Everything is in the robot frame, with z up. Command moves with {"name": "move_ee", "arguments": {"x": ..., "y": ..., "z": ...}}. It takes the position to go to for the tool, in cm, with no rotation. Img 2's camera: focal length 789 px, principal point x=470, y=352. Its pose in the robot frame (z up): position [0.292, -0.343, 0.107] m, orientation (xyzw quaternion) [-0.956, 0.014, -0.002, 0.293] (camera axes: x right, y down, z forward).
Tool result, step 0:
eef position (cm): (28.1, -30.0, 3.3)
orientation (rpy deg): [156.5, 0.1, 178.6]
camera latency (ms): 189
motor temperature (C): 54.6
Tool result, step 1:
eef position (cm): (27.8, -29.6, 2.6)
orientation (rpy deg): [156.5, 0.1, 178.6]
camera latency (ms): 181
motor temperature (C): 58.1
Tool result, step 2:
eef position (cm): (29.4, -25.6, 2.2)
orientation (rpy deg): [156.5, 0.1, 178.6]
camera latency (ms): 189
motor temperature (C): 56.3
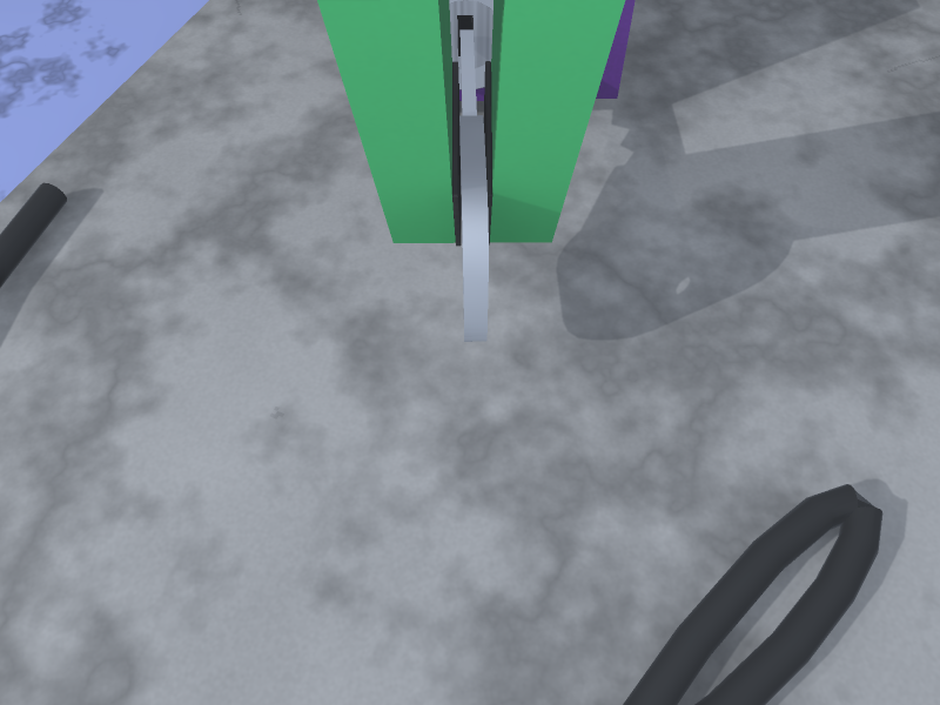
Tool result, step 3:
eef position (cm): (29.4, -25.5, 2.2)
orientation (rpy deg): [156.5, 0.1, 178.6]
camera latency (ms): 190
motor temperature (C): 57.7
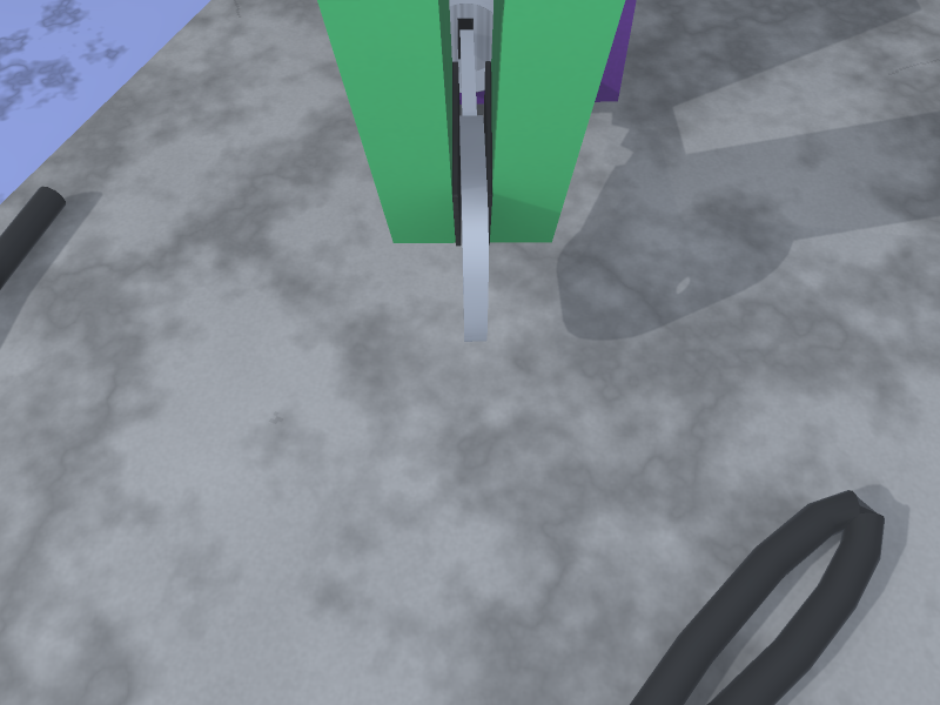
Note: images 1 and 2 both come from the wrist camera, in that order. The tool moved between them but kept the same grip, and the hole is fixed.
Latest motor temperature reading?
57.7 C

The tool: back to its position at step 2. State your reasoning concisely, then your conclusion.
Now at (29.4, -25.5, 2.2)
Move by (0.0, -0.1, 0.0)
x: 29.4 + 0.0 = 29.4
y: -25.5 - 0.1 = -25.6
z: 2.2 + 0.0 = 2.2
=> {"name": "move_ee", "arguments": {"x": 29.4, "y": -25.6, "z": 2.2}}

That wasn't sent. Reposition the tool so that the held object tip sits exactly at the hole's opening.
{"name": "move_ee", "arguments": {"x": 29.4, "y": -25.5, "z": 2.2}}

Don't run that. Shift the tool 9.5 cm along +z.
{"name": "move_ee", "arguments": {"x": 29.4, "y": -25.5, "z": 11.7}}
